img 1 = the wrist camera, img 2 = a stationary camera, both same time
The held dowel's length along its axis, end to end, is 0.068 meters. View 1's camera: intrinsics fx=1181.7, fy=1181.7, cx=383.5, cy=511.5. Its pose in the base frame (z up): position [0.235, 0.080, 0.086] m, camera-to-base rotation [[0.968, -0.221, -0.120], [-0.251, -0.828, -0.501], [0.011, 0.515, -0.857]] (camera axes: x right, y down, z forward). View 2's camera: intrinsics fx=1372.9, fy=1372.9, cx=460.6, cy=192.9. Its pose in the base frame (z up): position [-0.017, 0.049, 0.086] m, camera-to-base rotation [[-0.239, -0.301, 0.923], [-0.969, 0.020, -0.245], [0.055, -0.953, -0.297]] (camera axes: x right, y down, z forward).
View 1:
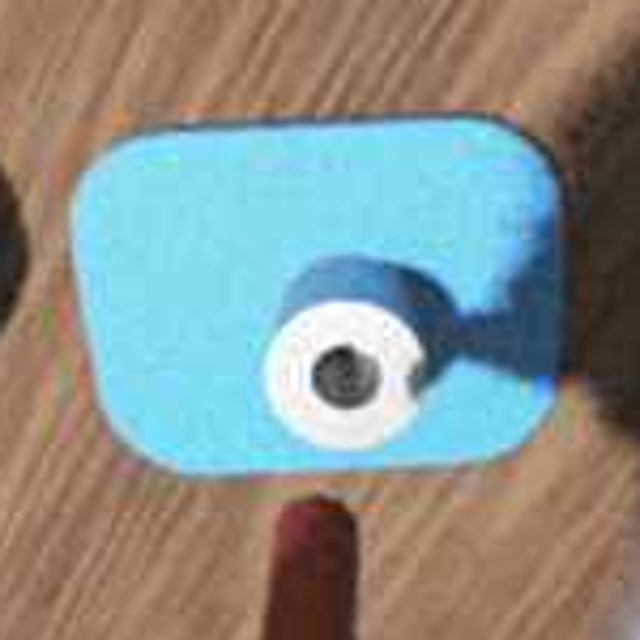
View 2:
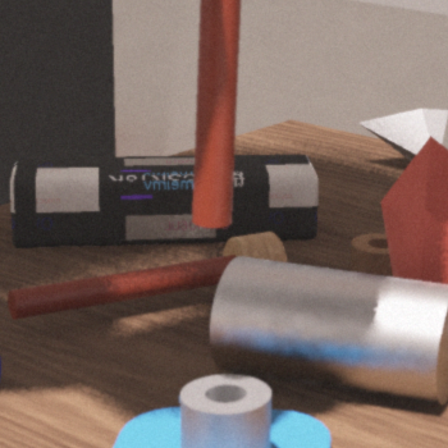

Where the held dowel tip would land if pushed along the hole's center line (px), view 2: (211, 397)
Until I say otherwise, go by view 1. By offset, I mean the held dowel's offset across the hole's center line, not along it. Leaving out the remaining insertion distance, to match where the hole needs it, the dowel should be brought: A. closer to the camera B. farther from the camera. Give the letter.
B
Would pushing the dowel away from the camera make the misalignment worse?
No
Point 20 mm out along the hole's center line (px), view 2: (226, 294)
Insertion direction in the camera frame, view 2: [-0.05, 0.95, 0.30]
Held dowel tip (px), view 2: (211, 221)
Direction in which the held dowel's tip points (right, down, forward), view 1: [-0.01, -0.55, 0.84]
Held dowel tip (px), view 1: (316, 531)
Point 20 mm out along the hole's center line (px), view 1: (342, 469)
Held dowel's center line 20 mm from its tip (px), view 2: (216, 112)
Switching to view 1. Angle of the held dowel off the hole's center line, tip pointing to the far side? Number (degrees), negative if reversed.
-2
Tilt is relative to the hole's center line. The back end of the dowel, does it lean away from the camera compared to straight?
Yes
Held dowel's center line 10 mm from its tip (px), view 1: (311, 608)
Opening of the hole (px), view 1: (346, 377)
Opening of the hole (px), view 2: (226, 393)
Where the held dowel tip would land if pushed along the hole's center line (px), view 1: (329, 357)
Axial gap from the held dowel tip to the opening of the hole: 34.5 mm
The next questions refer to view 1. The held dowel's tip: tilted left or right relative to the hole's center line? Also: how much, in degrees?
0°
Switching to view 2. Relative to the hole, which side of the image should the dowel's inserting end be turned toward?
Right
